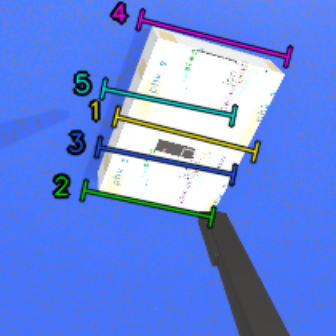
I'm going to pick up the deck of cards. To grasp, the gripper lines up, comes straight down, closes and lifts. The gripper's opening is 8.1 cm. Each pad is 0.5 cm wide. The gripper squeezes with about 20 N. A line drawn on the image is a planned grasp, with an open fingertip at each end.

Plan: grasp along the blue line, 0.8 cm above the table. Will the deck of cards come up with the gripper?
Yes
